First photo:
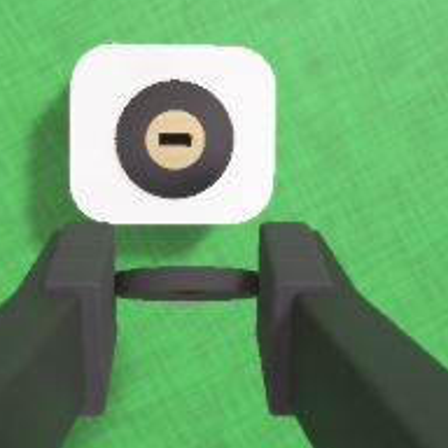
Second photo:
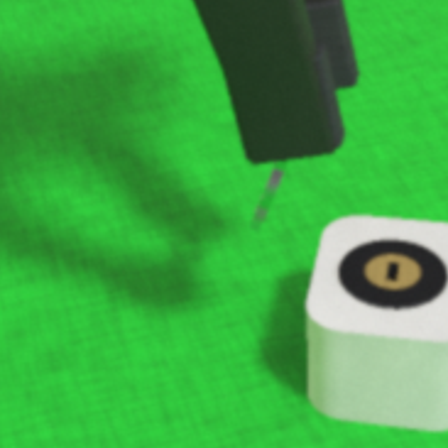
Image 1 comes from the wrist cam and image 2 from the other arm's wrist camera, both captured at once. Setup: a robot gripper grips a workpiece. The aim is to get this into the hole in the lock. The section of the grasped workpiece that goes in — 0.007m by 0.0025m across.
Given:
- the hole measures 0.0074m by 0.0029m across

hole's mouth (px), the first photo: (175, 139)
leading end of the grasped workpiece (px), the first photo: (186, 301)
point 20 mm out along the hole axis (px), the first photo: (184, 146)
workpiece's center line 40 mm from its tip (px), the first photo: (186, 282)
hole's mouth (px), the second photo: (392, 271)
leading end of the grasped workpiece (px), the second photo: (254, 228)
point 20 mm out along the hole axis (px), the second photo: (394, 204)
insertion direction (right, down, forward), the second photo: [0.08, 0.84, 0.53]
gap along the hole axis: 11 mm
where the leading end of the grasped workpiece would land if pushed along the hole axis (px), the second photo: (256, 263)
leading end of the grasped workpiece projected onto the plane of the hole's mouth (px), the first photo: (181, 288)

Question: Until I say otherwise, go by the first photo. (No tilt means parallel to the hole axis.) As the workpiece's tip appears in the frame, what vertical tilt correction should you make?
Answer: Tip tilted up

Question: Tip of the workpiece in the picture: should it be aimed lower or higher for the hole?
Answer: higher

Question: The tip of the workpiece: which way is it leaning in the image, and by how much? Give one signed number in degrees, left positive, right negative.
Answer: -6°

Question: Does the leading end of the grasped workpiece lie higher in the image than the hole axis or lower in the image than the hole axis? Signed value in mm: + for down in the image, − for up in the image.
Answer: 33

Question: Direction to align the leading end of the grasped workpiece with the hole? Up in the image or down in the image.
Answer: up

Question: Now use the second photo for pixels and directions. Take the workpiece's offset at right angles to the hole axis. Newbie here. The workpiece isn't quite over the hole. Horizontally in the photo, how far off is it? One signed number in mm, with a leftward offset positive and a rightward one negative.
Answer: +33 mm

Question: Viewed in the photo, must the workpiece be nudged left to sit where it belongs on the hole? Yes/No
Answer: No
